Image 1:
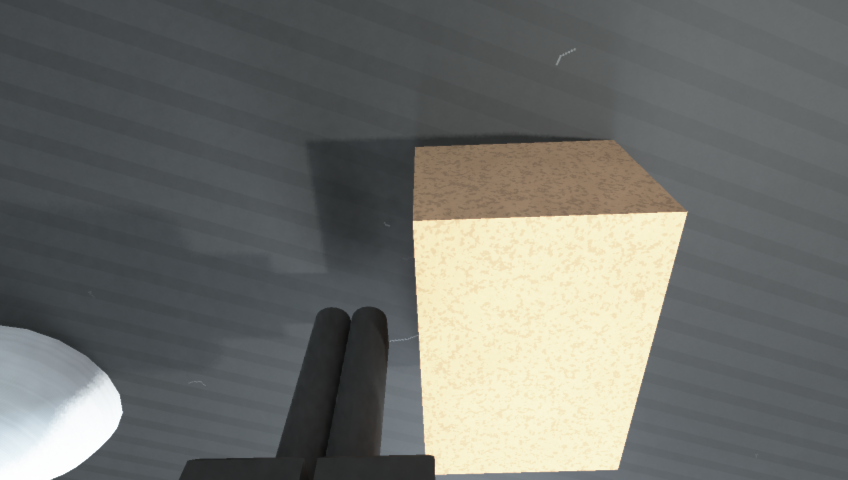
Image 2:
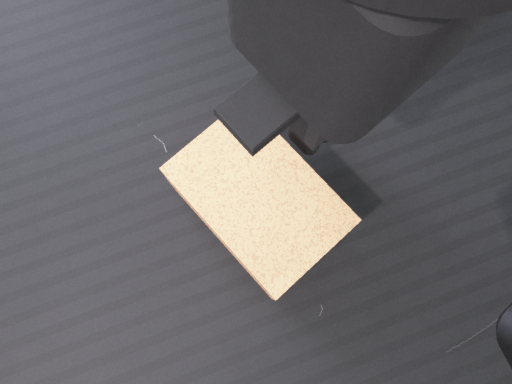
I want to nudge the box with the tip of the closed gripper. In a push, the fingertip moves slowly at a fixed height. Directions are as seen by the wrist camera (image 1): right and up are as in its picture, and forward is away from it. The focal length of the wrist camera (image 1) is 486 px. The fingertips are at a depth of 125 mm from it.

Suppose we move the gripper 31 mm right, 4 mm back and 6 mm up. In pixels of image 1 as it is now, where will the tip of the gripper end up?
(473, 309)

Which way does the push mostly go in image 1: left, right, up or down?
right

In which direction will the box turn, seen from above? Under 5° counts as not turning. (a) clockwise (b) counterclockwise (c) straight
c

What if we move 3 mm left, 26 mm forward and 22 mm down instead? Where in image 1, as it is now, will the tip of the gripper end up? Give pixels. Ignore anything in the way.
(356, 387)
